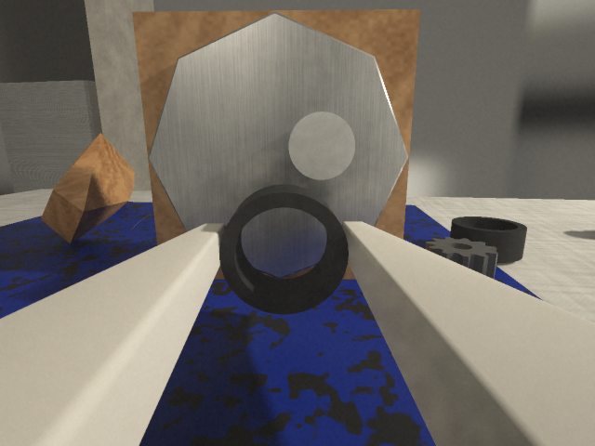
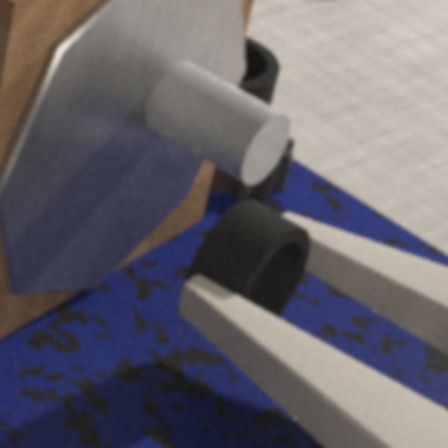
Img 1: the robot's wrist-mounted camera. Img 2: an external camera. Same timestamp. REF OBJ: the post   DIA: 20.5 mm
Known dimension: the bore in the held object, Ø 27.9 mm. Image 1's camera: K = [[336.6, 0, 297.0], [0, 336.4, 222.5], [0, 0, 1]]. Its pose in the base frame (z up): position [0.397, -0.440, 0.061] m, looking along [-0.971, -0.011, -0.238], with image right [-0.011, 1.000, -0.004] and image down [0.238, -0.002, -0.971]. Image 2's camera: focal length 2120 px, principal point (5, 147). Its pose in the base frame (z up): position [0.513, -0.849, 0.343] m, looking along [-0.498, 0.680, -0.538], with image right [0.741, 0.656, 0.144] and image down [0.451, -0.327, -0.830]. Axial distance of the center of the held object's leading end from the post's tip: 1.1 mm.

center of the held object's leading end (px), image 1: (284, 239)
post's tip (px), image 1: (321, 146)
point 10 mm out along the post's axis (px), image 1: (324, 147)
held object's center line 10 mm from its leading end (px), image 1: (284, 249)
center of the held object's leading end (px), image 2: (220, 260)
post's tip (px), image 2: (266, 149)
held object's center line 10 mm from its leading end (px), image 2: (251, 278)
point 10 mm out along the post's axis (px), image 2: (297, 167)
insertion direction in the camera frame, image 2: [-0.74, -0.45, 0.50]
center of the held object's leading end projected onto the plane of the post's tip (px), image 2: (216, 257)
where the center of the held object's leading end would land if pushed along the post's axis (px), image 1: (284, 238)
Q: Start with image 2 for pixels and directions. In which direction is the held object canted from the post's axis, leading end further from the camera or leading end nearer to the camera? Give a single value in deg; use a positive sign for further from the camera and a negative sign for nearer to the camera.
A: -3
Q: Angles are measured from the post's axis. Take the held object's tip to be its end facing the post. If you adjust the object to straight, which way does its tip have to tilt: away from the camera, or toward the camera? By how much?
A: Away from the camera, 3 degrees
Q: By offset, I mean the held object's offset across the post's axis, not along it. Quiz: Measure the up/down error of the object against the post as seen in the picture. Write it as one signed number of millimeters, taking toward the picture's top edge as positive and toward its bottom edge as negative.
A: -30.7 mm
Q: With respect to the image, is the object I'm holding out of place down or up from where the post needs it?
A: down
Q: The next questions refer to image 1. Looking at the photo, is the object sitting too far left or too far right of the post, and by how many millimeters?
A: Too far left, 11.8 mm
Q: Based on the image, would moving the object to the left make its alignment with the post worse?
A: Yes
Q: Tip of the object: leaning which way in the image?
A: Left
